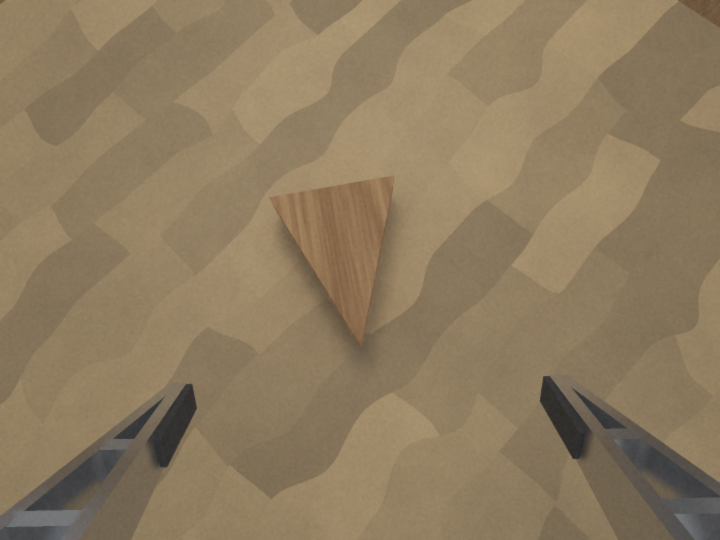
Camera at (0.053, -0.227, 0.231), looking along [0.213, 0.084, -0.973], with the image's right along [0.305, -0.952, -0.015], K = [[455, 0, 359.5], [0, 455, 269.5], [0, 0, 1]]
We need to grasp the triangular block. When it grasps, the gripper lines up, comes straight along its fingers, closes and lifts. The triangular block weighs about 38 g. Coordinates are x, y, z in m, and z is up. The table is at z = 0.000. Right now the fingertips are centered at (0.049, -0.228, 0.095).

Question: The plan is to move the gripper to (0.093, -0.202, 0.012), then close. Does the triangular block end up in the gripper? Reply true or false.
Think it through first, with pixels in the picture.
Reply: Open fingertips: (241, 283) and (444, 278)
Their height above the table: 0.012 m
Way in: clear.
The fingers overlap it by 0.021 m from their tips.
Width at the pads: 0.028 m
Once gripped, the pads press on it about 20° from head-on.
Weight: about 38 g
Center of mass: (342, 244)
The pads can hold that.
Answer: true

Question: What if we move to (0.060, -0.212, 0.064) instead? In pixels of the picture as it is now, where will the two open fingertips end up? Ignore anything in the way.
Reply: (197, 350) and (472, 343)
